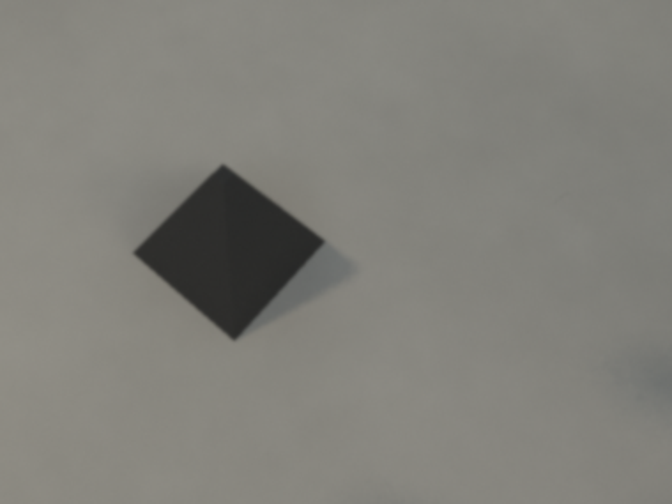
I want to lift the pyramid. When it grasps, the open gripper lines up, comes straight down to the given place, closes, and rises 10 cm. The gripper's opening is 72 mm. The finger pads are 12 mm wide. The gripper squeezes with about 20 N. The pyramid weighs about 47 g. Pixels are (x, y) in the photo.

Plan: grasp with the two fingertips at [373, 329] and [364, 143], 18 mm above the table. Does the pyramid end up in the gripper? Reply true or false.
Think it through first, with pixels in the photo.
Way in: clear.
Between the pads: nothing. They close 18 mm to the side of it.
Answer: false
